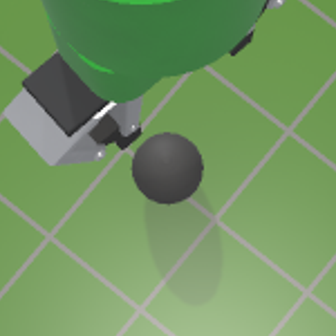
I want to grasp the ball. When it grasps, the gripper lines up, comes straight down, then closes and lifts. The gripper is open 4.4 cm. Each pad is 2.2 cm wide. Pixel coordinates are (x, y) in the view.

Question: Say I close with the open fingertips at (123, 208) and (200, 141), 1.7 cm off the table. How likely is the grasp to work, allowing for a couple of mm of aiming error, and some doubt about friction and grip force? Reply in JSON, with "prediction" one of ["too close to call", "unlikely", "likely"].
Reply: {"prediction": "likely"}
